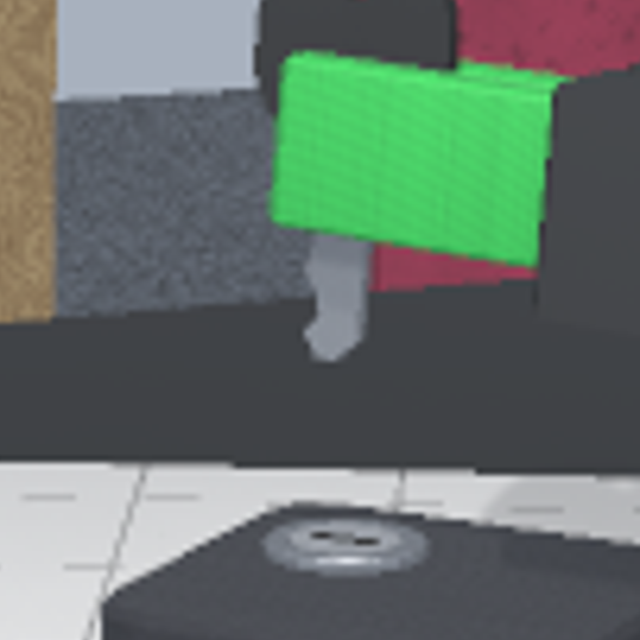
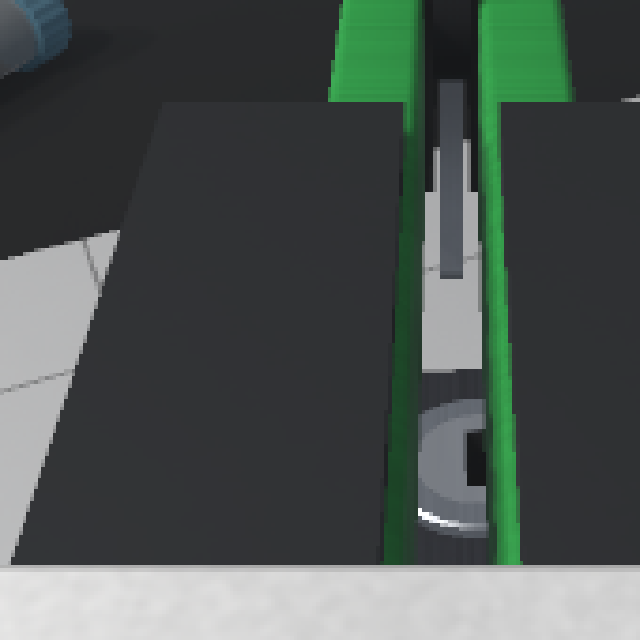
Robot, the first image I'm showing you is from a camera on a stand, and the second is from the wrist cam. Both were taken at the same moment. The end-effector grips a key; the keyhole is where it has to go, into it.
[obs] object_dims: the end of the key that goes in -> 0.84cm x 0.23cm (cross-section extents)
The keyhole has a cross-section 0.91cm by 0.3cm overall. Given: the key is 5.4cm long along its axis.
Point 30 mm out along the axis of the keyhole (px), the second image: (465, 233)
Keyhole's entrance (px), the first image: (345, 538)
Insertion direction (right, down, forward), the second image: [0.06, 0.90, 0.44]
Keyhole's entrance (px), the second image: (479, 457)
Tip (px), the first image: (328, 358)
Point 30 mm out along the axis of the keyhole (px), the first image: (350, 310)
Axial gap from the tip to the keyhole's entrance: 24.0 mm
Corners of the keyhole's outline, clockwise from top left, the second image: (465, 430), (491, 429), (493, 485), (466, 486)
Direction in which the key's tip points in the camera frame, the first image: [-0.10, 0.98, 0.14]
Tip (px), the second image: (451, 270)

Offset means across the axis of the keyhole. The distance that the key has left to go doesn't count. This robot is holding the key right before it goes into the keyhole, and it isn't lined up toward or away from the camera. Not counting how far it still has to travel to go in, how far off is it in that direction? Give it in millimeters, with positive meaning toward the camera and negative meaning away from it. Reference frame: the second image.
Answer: -2.1 mm

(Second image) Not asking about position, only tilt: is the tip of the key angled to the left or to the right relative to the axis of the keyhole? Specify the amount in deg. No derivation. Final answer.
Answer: Left, 3°

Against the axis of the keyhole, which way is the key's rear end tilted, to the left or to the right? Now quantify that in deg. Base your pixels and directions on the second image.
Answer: Right, 3°
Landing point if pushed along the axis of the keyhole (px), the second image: (463, 445)

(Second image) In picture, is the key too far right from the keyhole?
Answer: No

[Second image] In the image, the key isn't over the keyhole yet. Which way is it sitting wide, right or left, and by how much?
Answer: Left, 1.7 mm

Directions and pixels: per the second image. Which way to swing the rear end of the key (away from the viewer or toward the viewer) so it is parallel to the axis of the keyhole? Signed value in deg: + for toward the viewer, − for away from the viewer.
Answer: -3

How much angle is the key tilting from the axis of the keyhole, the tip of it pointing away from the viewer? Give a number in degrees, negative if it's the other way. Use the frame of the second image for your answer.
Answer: 3
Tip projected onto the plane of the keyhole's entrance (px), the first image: (324, 540)
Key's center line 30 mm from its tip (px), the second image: (451, 22)

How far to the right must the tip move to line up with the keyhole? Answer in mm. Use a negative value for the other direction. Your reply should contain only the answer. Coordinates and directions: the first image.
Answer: 2.6

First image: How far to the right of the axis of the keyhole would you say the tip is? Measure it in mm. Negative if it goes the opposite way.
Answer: -2.6
